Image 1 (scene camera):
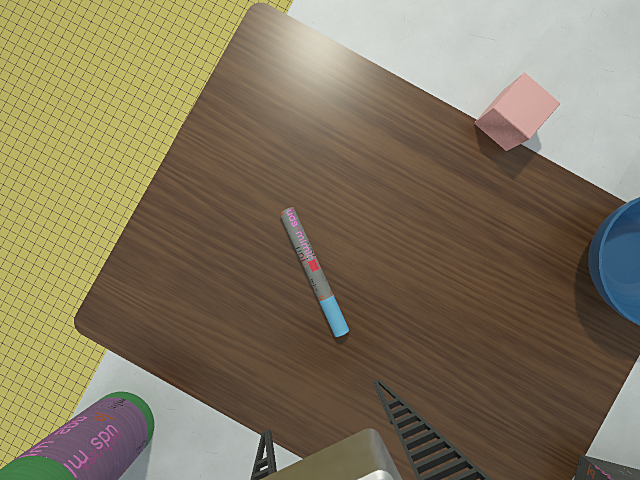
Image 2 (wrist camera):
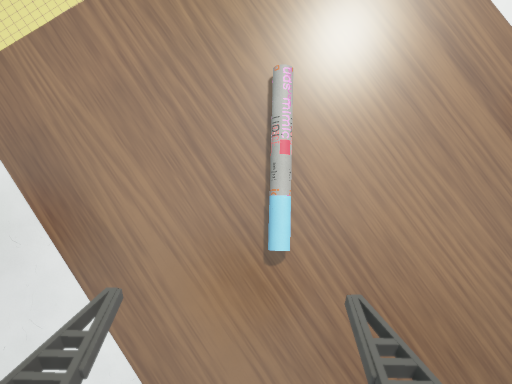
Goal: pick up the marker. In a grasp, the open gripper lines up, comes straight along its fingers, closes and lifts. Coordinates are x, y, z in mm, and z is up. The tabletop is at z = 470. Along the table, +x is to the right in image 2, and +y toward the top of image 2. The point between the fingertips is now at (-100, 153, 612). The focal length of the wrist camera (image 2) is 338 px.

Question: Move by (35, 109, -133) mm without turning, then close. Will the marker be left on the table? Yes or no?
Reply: No

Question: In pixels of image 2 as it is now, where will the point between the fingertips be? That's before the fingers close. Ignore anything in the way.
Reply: (288, 114)
